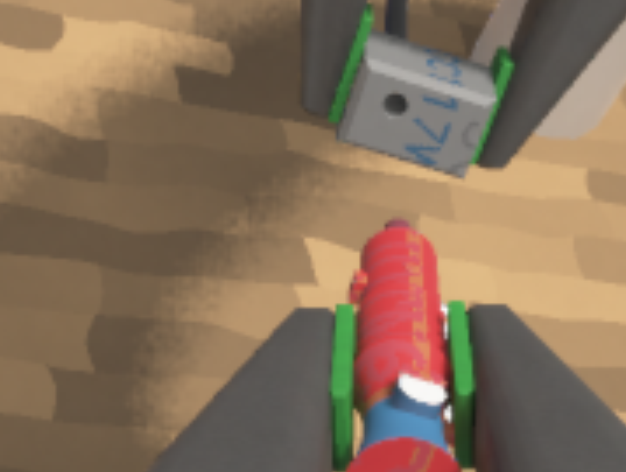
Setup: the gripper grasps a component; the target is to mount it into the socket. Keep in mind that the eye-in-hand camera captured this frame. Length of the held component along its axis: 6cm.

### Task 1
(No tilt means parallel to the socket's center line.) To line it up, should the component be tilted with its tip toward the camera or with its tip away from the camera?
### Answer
Tilt it 4° with its tip toward the camera.
